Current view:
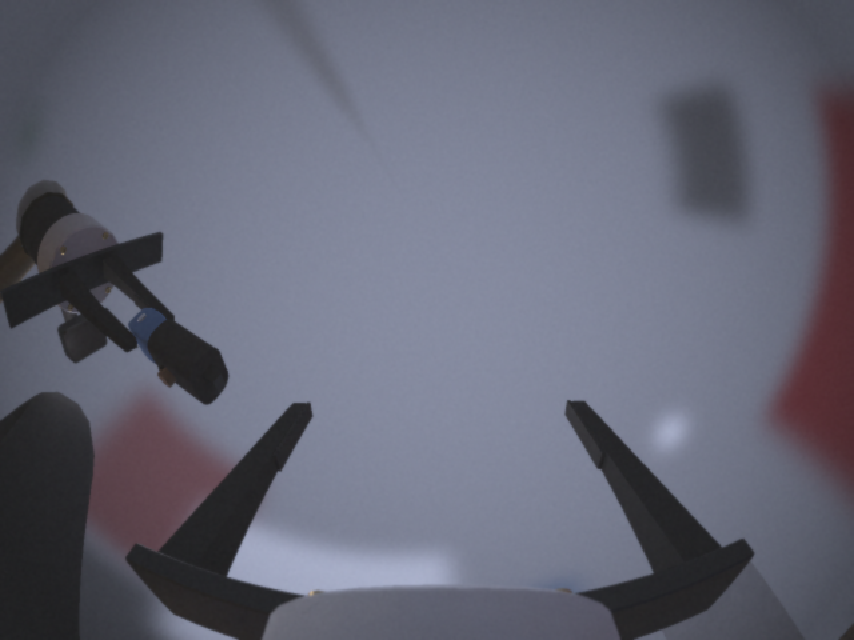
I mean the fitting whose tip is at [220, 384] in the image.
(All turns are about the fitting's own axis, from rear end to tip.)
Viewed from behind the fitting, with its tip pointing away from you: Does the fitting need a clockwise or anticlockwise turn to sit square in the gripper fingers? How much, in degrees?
19.1 degrees anticlockwise
